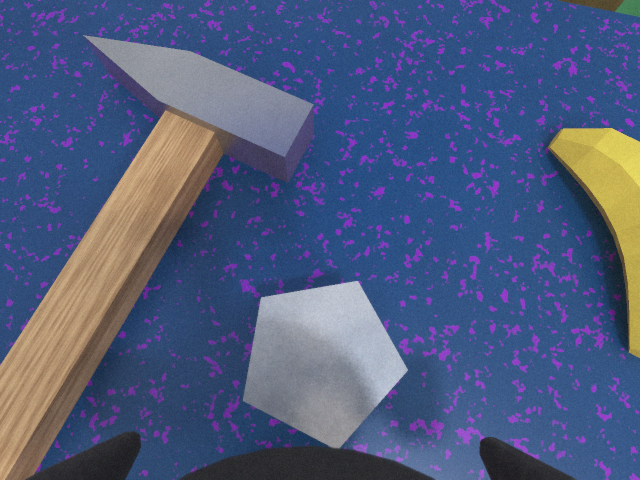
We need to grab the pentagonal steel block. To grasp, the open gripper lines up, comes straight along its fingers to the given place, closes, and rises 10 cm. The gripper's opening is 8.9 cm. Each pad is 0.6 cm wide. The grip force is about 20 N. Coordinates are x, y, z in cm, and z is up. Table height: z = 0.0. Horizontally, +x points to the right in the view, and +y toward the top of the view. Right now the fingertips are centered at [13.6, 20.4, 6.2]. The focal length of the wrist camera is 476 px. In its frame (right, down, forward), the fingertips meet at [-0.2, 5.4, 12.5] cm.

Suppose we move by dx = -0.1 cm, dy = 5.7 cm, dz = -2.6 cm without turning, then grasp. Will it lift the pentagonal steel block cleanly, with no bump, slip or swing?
No
